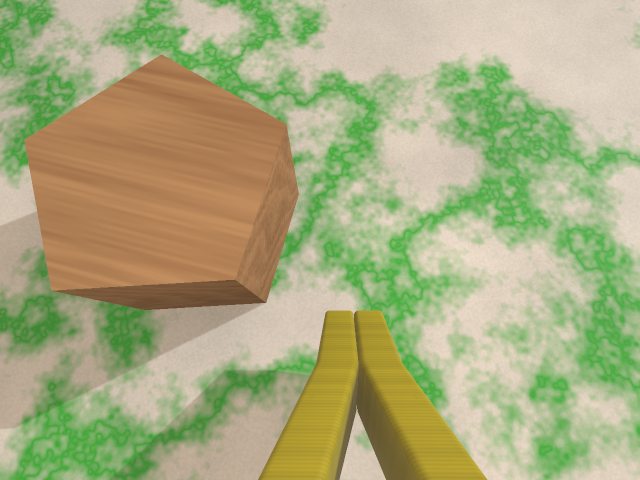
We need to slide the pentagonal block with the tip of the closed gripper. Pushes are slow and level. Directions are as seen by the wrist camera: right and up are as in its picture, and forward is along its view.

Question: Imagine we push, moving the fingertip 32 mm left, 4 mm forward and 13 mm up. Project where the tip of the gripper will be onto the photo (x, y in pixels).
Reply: [234, 283]

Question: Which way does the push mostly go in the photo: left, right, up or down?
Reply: left

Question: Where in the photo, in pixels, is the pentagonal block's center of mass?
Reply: [185, 204]

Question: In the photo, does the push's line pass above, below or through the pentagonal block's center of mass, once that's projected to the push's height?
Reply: Below it

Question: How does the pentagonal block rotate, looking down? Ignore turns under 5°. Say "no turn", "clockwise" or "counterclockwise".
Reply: clockwise
